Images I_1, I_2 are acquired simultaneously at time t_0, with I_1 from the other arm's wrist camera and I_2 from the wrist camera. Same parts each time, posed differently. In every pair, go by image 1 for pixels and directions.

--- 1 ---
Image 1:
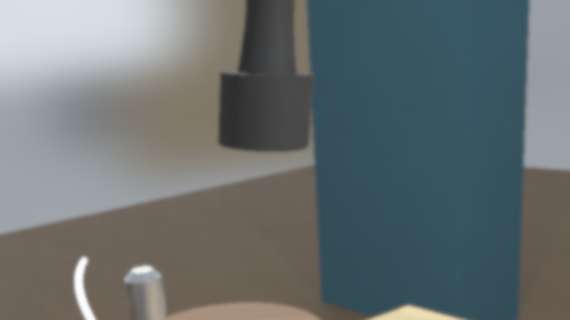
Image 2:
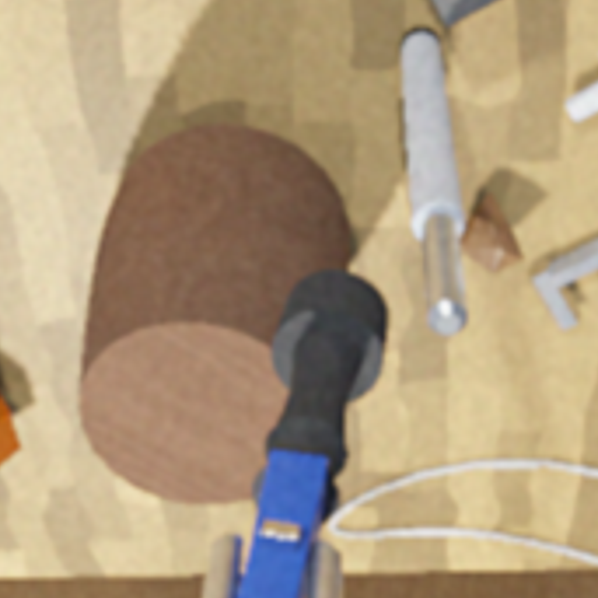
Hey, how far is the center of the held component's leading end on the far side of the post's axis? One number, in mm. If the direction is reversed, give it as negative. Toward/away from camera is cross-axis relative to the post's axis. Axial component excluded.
-5.1

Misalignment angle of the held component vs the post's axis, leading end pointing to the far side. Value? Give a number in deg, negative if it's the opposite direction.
+1

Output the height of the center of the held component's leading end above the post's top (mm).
24.7 mm

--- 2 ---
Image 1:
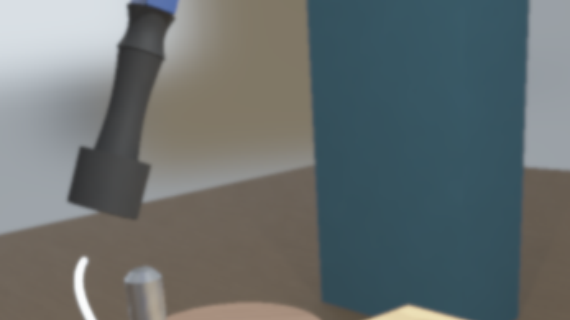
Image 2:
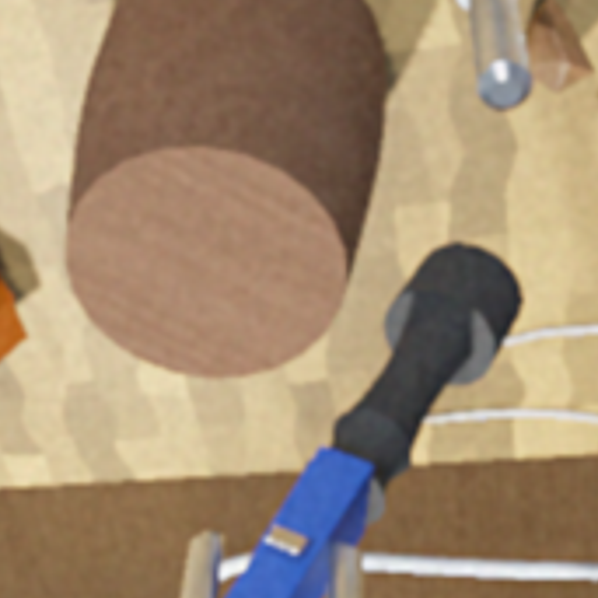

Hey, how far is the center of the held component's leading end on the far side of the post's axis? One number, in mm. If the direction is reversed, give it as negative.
+29.5

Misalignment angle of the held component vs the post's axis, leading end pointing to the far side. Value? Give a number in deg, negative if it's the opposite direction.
-8

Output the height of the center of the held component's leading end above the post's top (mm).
8.4 mm

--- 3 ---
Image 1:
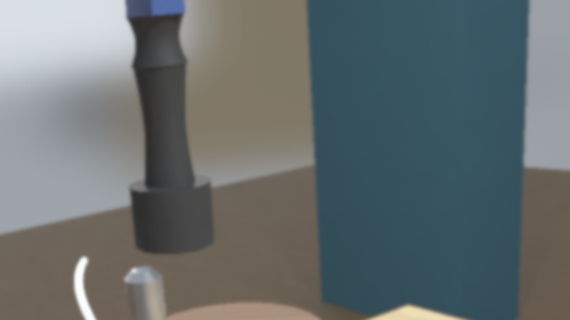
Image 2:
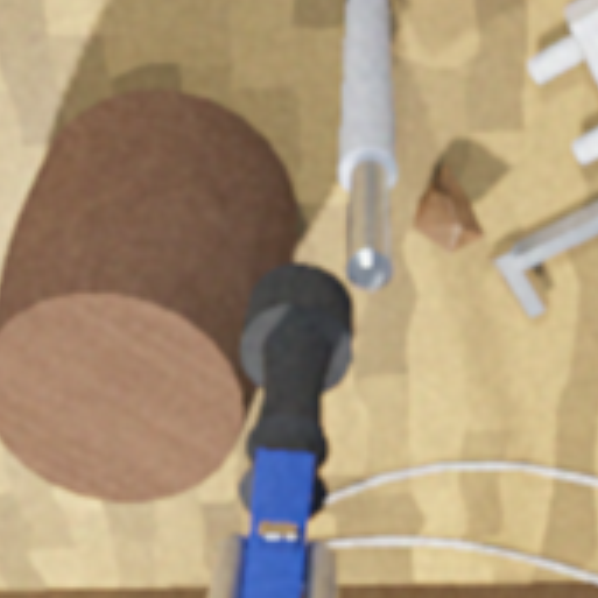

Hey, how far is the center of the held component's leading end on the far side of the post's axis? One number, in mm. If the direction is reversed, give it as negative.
+9.5

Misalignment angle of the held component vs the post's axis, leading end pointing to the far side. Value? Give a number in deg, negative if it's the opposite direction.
+2

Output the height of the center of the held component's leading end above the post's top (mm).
2.7 mm
